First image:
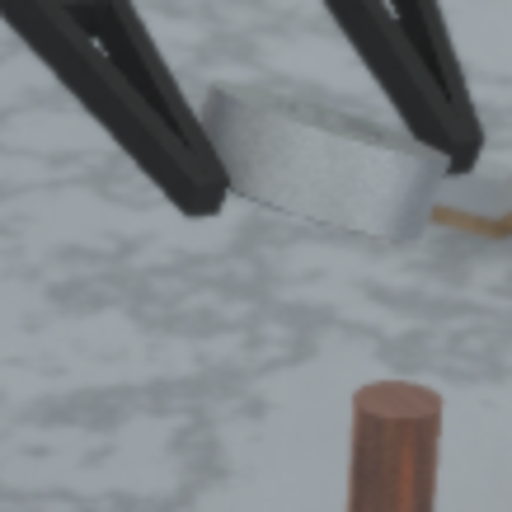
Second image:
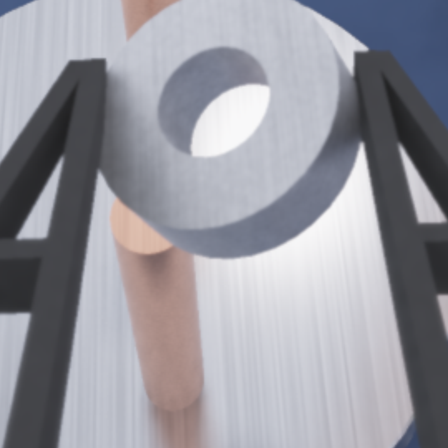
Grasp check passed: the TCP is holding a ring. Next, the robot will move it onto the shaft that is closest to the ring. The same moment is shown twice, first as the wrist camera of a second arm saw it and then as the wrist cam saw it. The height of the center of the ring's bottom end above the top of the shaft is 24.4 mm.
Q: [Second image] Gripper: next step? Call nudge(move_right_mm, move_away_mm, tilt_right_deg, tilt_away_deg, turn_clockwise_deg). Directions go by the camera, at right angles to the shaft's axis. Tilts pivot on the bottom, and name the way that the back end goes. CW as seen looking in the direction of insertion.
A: nudge(-11.4, 4.0, 21, 2, 0)
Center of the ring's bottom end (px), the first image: (301, 200)
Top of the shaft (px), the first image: (397, 399)
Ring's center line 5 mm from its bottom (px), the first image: (317, 156)
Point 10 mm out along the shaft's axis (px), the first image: (403, 317)
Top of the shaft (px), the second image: (150, 215)
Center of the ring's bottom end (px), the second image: (244, 136)
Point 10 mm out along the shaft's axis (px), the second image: (144, 177)
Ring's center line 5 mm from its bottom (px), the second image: (227, 116)
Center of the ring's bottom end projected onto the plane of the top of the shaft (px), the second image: (244, 235)
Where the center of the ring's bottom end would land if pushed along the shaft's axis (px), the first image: (291, 406)
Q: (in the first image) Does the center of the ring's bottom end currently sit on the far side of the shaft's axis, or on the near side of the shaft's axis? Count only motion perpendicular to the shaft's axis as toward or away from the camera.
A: Near side
